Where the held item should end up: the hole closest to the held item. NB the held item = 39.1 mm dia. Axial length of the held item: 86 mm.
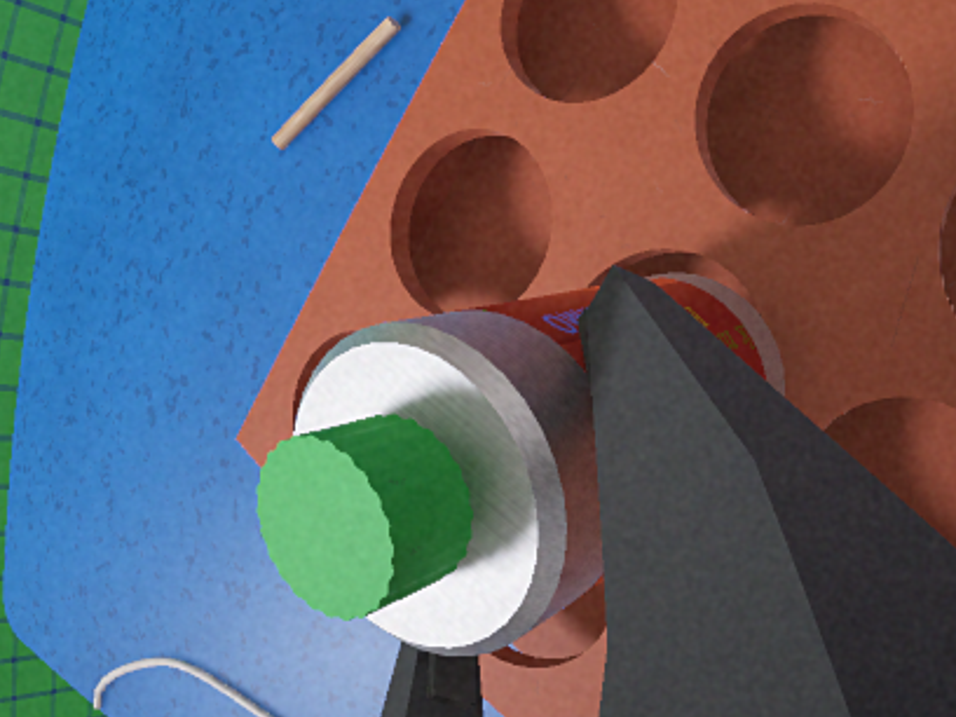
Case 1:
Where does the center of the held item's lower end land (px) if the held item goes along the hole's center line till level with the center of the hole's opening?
(688, 380)
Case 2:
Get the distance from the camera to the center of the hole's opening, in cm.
16.4 cm
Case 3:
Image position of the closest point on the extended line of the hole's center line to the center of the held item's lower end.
(653, 360)
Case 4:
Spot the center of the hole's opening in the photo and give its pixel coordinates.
(660, 360)
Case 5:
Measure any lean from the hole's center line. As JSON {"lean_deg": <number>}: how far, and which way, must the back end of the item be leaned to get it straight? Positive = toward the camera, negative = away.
{"lean_deg": 4}
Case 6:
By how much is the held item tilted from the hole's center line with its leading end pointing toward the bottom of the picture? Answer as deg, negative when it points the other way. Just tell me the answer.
-9
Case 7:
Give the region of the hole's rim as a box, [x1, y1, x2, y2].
[560, 249, 768, 471]
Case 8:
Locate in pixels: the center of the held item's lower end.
(682, 381)
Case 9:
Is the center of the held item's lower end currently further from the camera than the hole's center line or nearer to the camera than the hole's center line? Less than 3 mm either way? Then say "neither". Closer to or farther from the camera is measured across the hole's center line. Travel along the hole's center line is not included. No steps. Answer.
nearer
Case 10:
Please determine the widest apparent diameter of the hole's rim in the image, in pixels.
222 px
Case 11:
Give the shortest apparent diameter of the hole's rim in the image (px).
207 px
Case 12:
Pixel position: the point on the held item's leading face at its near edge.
(776, 375)
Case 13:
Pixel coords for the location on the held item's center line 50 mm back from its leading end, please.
(525, 451)
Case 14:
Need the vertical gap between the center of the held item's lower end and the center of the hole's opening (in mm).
3.1 mm
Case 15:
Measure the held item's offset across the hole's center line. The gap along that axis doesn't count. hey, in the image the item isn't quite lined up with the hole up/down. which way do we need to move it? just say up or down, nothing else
up
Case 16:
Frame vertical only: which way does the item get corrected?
Toward the top
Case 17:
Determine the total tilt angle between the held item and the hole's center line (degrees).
10°
